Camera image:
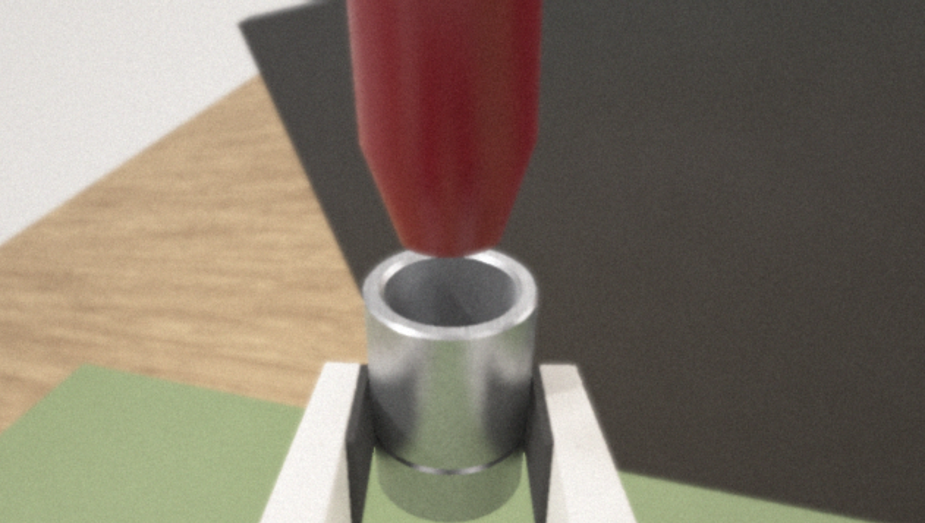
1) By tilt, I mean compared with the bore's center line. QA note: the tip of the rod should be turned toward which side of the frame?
Left
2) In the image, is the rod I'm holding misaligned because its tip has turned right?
Yes
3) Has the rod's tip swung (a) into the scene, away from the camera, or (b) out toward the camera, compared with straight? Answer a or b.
b
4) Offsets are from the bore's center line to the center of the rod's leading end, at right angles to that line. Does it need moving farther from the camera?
Yes.
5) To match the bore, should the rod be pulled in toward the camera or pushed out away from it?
Pushed out
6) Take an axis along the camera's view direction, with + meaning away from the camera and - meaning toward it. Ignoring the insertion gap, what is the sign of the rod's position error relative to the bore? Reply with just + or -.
-
